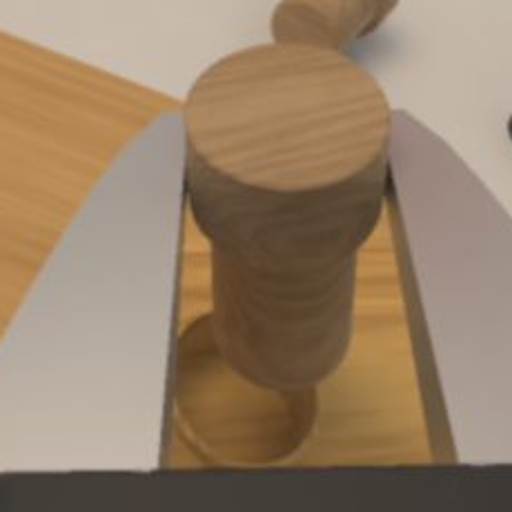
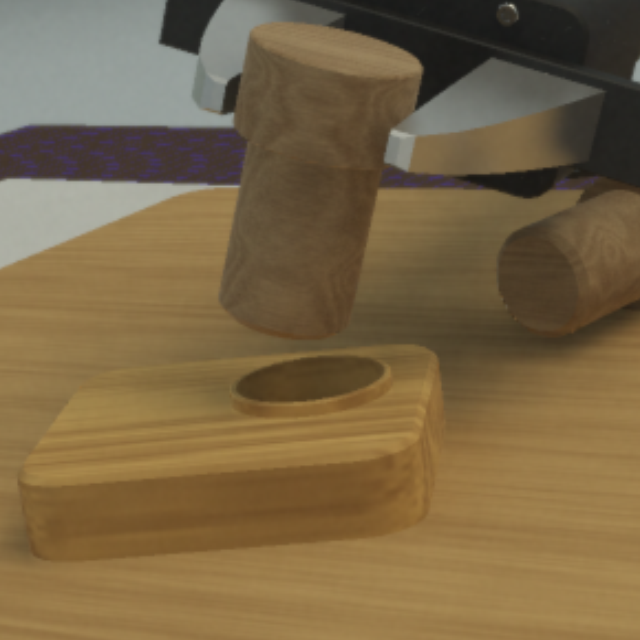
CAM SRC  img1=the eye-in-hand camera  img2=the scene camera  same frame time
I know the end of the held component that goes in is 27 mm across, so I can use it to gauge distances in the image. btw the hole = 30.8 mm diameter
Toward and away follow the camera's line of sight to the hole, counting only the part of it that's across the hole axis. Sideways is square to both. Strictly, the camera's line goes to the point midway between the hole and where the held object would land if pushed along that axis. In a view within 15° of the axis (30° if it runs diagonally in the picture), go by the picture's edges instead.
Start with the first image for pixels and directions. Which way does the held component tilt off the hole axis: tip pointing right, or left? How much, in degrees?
16° right
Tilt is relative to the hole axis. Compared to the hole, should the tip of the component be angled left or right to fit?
Left.
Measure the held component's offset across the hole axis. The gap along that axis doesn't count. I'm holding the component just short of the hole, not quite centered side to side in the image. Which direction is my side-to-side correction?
Leftward.
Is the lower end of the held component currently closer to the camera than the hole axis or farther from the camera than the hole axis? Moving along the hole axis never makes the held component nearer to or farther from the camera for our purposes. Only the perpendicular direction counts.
Farther
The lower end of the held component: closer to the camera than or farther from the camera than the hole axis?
Farther
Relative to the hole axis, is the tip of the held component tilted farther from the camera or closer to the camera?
Farther
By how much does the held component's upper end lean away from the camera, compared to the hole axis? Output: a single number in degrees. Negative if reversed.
-10
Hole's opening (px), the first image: [244, 380]
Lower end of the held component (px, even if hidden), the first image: [282, 328]
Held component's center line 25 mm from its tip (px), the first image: [284, 239]
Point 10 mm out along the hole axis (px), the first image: [260, 348]
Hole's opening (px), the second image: [310, 378]
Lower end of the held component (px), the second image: [282, 317]
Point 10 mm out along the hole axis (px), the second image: [304, 331]
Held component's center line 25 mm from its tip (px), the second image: [306, 201]
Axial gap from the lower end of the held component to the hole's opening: 13.8 mm
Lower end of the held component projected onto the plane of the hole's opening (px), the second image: [291, 382]
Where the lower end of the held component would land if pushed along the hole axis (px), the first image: [259, 371]
